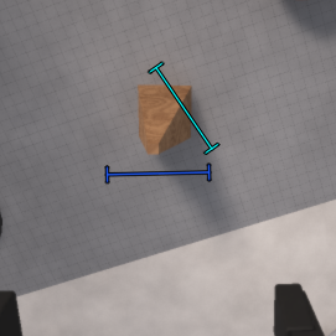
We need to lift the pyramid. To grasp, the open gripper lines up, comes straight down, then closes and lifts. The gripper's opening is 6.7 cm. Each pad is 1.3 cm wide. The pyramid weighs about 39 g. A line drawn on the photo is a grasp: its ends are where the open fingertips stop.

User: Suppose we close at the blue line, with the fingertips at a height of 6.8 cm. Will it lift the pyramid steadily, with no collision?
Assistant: No.
